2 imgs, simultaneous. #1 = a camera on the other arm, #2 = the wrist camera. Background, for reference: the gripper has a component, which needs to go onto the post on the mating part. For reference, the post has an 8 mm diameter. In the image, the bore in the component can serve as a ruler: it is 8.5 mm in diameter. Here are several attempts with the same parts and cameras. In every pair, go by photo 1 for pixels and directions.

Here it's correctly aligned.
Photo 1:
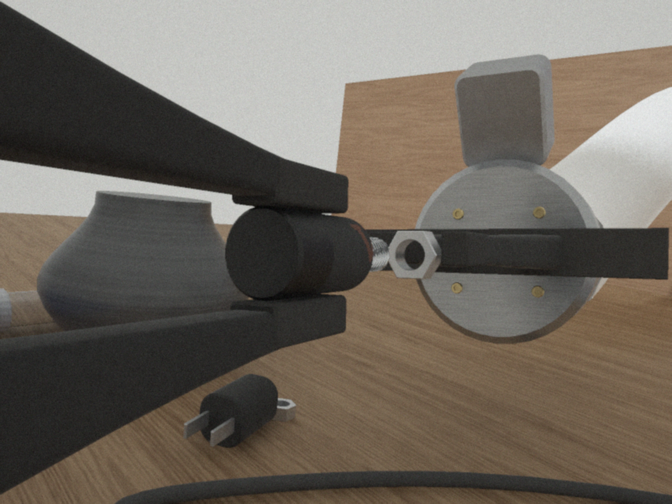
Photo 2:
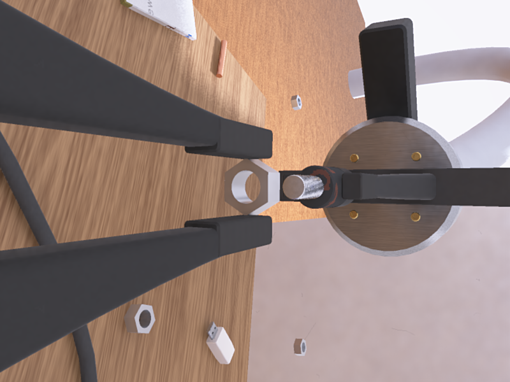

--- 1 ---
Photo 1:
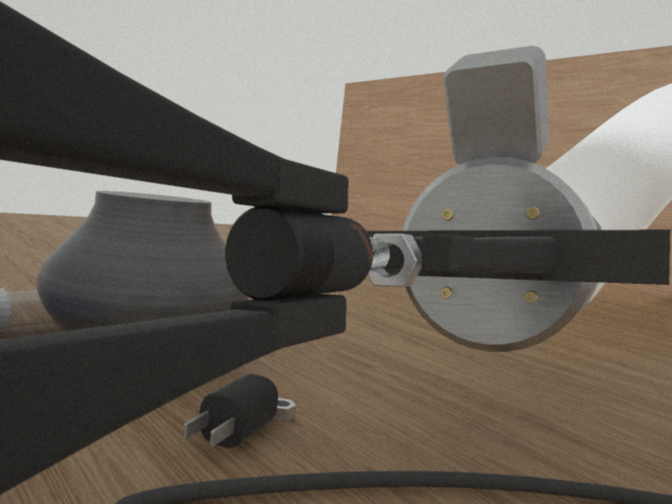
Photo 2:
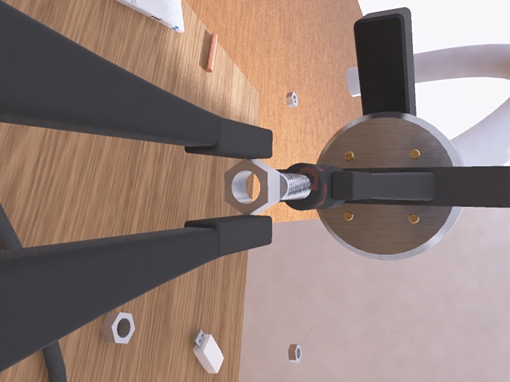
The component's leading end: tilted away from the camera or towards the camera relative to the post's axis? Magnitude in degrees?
Towards, 2°
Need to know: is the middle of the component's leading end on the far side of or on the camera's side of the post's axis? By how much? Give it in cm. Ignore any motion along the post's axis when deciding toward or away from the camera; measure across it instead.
0.00 cm
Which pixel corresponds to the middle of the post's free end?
(374, 254)
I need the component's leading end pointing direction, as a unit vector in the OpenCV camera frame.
[-0.44, -0.01, -0.90]
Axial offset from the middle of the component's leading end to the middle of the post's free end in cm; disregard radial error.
0.77 cm

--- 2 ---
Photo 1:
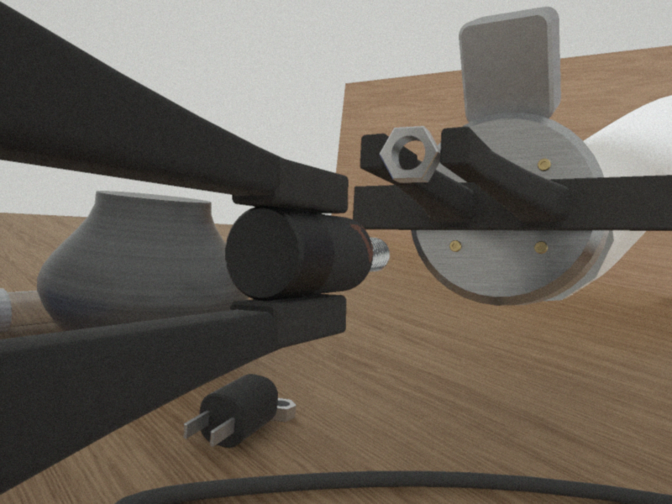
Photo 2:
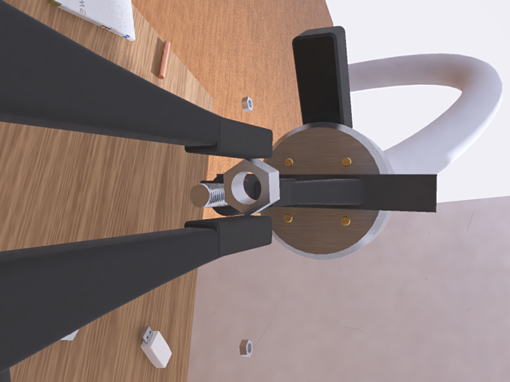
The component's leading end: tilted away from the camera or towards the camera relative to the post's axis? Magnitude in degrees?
Towards, 7°
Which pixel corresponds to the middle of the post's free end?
(374, 254)
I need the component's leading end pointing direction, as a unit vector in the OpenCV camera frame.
[-0.36, 0.00, -0.93]
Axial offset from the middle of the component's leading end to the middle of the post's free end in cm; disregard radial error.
1.07 cm

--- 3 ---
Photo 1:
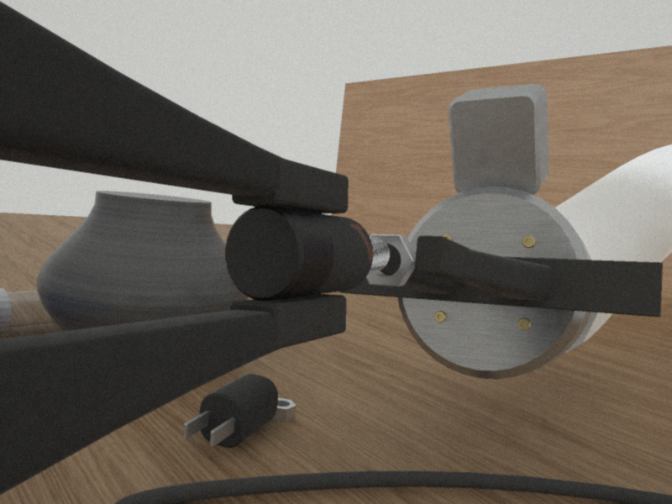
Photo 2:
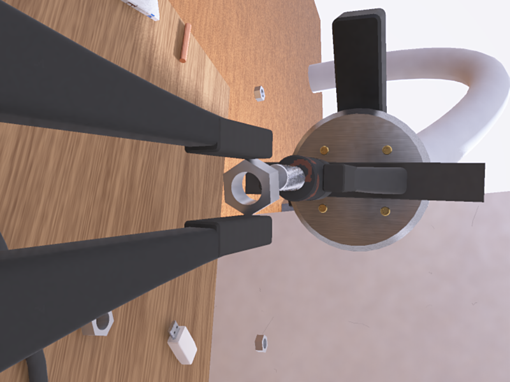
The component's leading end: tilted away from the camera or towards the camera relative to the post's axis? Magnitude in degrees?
Towards, 8°
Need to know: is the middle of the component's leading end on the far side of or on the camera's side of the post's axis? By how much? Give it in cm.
Far side, 0.21 cm
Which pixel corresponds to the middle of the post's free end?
(374, 254)
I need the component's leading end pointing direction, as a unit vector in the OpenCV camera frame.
[-0.34, 0.00, -0.94]
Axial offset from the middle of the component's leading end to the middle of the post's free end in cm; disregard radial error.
1.06 cm
